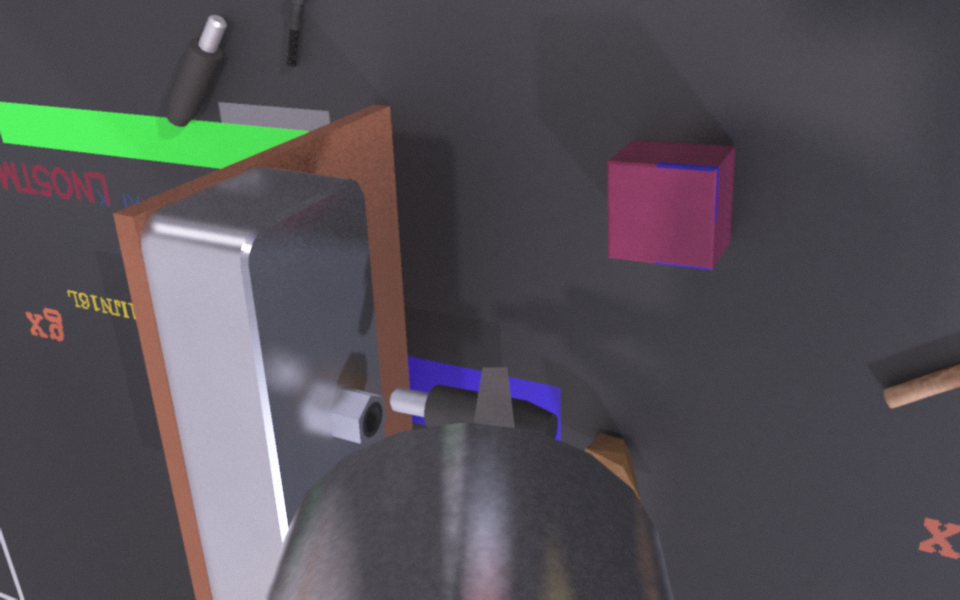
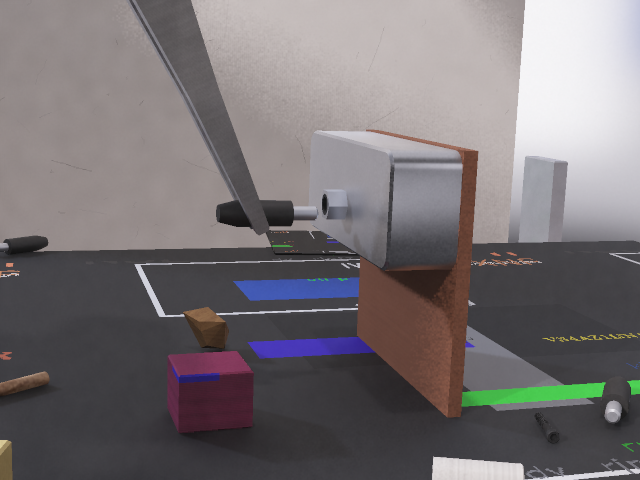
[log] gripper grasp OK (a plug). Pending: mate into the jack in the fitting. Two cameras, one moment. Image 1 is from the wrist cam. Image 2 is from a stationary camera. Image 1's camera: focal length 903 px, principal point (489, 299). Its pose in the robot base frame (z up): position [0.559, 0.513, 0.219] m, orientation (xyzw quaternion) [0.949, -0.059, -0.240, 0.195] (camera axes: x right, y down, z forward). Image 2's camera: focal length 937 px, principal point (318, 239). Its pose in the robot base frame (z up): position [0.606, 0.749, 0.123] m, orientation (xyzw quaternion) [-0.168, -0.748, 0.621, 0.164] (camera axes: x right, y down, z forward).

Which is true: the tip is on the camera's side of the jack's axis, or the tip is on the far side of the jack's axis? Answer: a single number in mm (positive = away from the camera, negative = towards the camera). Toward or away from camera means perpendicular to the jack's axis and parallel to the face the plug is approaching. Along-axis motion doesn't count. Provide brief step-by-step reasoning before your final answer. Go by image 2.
Image 2: tip at (316, 213), jack at (324, 204)
Image 1: tip at (394, 398), jack at (372, 419)
Let g be the gap along the axis, d the offset away from image 2's camera, and s the offset downward in image 2
s ≈ 3.6 mm
In image 2 it looks 3.2 mm out along the axis: 0.96 g + 0.27 d = 3.2
In image 1 it looks -5.9 mm across the axis (down is positive): 0.69 d - 0.73 s = -5.9
Solving: g = 4.7 mm, d = -4.7 mm
Answer: -4.7
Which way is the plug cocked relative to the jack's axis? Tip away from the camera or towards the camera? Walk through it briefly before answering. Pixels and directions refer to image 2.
Tip at (316, 213)
30 mm back along its center line: (242, 213)
If it were straight, that would be at (241, 213)
The difference has a component of 1.0 px towards the camera
At about 0.49 px/mm, that's 1.0 / 0.49 = 2.0 mm
Its rear end leans asin(2.0 / 30) = 4° that way, so its tip points away from the camera
Answer: Away
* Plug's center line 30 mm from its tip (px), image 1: (511, 421)
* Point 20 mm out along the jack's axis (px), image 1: (448, 439)
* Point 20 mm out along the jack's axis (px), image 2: (275, 204)
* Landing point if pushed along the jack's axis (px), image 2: (328, 213)
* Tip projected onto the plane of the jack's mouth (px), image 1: (377, 394)
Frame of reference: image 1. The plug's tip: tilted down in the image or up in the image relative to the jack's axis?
Down
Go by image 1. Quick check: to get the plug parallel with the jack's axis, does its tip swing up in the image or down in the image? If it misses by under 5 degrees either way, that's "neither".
neither
